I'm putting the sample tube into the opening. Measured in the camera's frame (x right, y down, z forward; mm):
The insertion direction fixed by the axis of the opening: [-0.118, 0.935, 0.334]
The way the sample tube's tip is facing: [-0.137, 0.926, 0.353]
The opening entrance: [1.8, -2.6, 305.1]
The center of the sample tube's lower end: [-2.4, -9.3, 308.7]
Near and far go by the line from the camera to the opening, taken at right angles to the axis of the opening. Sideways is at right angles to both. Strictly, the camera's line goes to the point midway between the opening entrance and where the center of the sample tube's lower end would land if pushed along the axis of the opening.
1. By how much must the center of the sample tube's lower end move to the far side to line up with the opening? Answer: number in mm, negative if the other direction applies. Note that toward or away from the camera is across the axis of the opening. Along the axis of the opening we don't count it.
-5.5
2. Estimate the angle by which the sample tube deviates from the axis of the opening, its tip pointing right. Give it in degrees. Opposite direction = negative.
-1
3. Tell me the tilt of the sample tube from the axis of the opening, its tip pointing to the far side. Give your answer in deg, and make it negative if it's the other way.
1
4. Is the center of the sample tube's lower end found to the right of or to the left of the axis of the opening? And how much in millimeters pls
left, 5.0 mm
